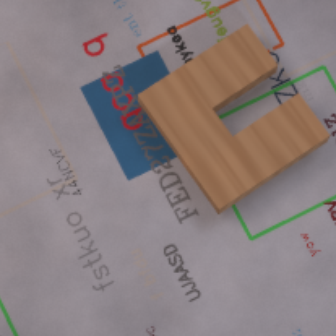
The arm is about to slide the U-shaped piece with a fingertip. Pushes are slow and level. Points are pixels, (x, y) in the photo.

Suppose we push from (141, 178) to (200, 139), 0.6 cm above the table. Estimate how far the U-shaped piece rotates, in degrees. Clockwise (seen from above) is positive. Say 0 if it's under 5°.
0
